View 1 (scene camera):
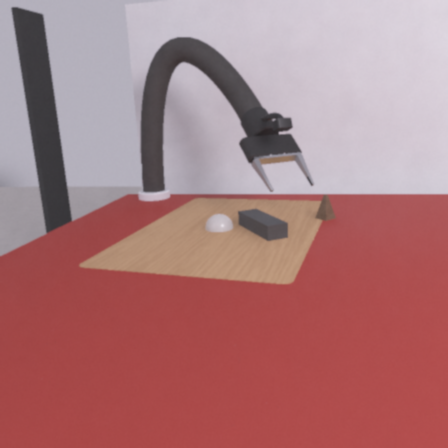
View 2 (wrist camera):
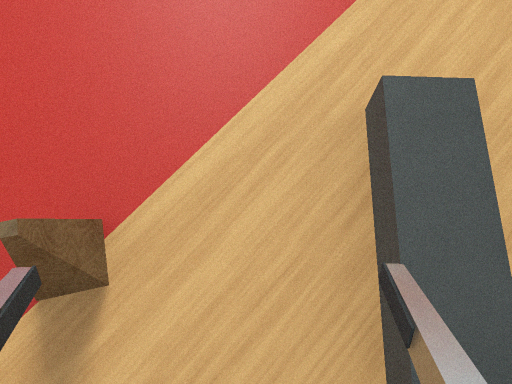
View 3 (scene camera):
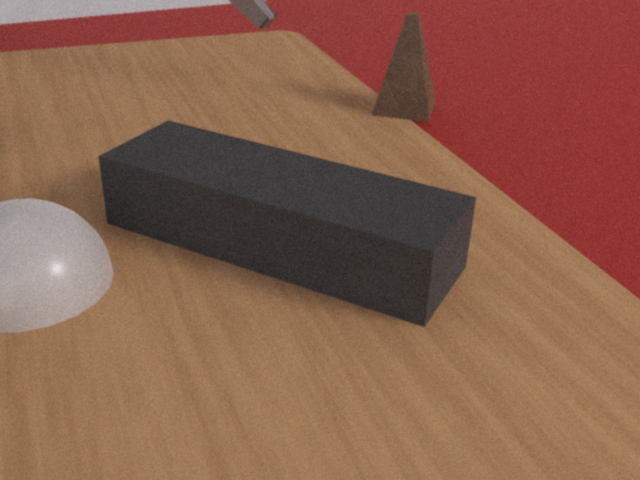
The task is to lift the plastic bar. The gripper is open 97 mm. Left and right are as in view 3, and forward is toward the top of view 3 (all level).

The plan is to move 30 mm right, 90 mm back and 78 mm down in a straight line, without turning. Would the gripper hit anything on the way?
Yes
